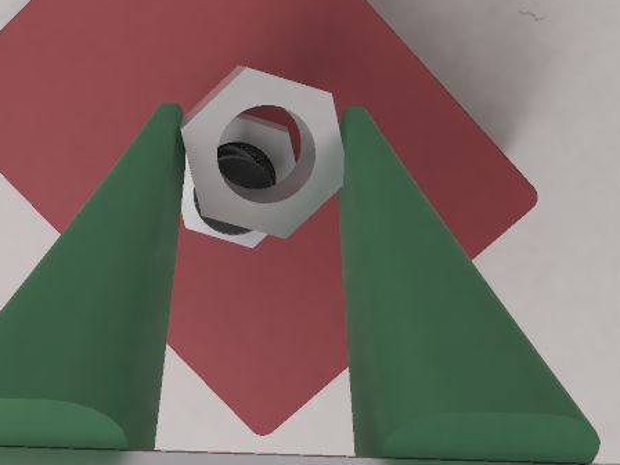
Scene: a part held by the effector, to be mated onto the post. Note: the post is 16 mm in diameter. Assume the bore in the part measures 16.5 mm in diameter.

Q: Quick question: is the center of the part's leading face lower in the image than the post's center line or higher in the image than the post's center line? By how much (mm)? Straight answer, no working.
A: Higher, 10.2 mm

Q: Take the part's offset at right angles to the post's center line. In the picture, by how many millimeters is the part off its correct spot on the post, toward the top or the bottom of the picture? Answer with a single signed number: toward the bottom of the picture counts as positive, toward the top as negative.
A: -10.2 mm

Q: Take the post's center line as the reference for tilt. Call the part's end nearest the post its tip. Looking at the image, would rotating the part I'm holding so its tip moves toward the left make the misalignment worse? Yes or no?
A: Yes

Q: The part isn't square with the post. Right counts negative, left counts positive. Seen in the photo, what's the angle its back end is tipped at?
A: -8°
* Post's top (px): [233, 196]
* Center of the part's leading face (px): [256, 144]
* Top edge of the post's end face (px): [233, 158]
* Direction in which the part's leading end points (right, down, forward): [-0.11, -0.14, 0.98]

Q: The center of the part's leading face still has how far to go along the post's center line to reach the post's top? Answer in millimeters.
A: Unclear from nearly end-on: roughly 0 to 12 mm. A look from the side would settle it.
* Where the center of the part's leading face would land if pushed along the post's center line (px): [256, 142]
